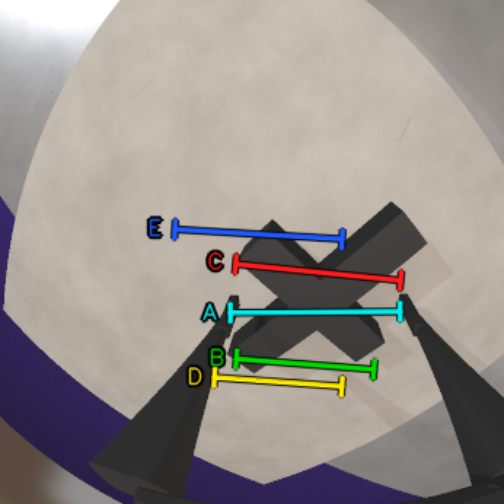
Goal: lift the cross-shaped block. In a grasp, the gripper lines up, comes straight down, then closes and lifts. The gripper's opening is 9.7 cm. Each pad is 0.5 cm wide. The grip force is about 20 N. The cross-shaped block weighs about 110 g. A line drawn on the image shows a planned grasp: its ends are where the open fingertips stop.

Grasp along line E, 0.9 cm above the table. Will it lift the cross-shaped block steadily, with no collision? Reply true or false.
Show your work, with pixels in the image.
Open fingertips: (174, 229) and (342, 239)
Way in: a finger hits the cross-shaped block at (351, 254).
Answer: false
